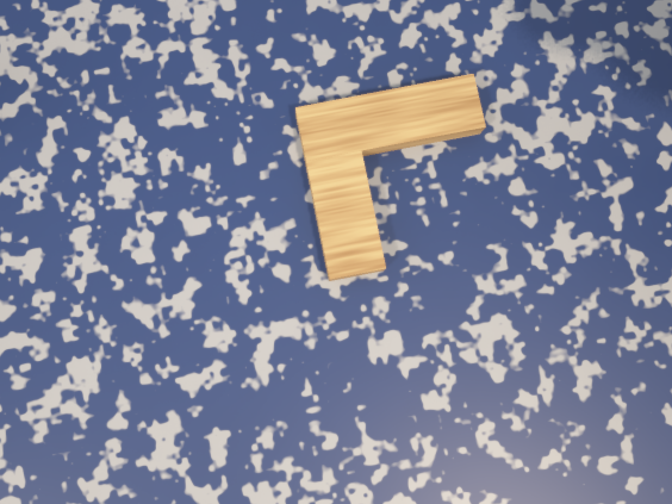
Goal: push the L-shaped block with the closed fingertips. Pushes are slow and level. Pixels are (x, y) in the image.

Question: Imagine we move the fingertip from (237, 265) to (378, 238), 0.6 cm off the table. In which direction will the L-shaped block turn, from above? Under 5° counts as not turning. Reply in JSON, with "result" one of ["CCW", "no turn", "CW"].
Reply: {"result": "CCW"}
